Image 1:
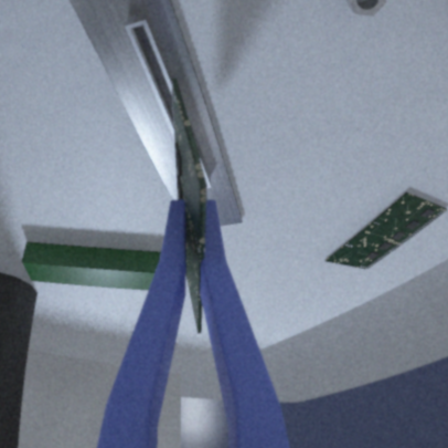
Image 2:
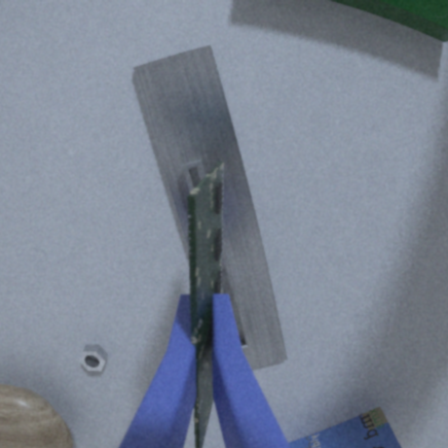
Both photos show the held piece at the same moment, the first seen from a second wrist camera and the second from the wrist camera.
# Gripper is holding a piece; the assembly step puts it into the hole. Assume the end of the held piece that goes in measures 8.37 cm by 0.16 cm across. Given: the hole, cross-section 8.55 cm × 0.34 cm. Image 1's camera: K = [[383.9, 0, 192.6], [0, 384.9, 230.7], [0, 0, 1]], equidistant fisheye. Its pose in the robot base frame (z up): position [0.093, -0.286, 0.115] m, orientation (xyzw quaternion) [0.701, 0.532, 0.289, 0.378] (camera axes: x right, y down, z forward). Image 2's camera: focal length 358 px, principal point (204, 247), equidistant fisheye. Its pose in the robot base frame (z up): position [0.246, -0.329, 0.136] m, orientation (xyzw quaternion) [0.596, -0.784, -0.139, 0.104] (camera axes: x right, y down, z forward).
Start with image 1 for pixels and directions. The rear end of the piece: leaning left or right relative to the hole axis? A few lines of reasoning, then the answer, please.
Leading end at (178, 178)
30 mm back along its center line: (193, 246)
If it were straight, that would be at (176, 250)
The difference has a component of 16.3 px right
At about 3.17 px/mm, that's 16.3 / 3.17 = 5.1 mm
Its rear end leans asin(5.1 / 30) = 10° that way, so its leading end points left
So: Right
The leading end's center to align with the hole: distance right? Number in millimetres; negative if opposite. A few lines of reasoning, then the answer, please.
Leading end at (178, 178), hole at (175, 119)
Gap along the axis ≈ 26.0 mm
Pushed straight in, it lands at (179, 130)
Its miss has a component of 4.4 px right
Scale that way ≈ 2.5 px/mm
Offset = 4.4 / 2.5 = 1.8 mm
So: -1.8
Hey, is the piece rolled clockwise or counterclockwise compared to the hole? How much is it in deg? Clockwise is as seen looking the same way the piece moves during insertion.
16 deg clockwise
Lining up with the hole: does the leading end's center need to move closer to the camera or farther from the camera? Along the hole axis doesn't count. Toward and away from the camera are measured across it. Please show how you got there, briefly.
Image 1: leading end at (178, 178), hole at (175, 119)
Image 2: leading end at (219, 282), hole at (220, 267)
Let g be the gap along the axis, d the offset away from image 1's camera, and s the offset to the right in image 1
s ≈ 1.8 mm
In image 1 it looks 20.9 mm out along the axis: 0.65 g + 0.76 d - 0.01 s = 20.9
In image 2 it looks 5.2 mm out along the axis: 0.4 g - 0.91 d - 0.15 s = 5.2
Solving: g = 25.9 mm, d = 5.4 mm
So: Closer
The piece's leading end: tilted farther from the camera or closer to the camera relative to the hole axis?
Farther
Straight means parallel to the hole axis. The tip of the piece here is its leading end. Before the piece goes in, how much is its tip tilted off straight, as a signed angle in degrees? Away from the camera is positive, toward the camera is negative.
+4°
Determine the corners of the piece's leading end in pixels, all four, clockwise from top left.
(171, 83), (176, 83), (183, 240), (179, 241)
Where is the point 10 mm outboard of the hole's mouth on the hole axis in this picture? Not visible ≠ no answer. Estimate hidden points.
(175, 136)
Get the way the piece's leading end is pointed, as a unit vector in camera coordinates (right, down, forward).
[-0.18, -0.79, 0.58]
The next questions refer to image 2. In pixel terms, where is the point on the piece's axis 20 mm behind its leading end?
(210, 313)
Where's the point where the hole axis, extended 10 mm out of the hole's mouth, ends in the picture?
(221, 276)
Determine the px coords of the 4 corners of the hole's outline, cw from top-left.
(188, 170), (197, 168), (246, 345), (239, 346)
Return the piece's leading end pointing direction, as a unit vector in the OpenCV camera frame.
[0.18, -0.38, 0.91]
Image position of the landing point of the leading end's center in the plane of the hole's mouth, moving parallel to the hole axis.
(217, 254)
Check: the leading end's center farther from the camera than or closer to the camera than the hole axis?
Closer
